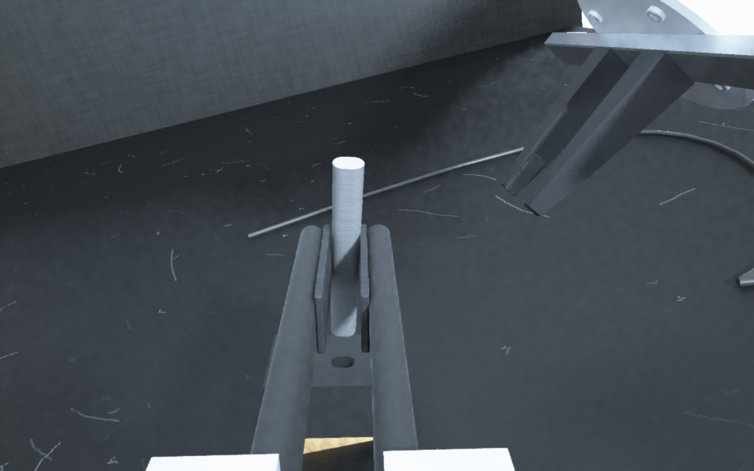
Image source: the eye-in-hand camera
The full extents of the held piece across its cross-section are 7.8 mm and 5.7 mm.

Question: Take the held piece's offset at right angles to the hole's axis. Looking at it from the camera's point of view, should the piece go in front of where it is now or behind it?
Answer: behind
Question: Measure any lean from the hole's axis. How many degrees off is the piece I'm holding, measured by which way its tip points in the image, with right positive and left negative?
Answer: -2°
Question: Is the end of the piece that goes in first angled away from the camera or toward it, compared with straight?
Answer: away
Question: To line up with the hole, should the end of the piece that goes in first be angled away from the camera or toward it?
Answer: toward
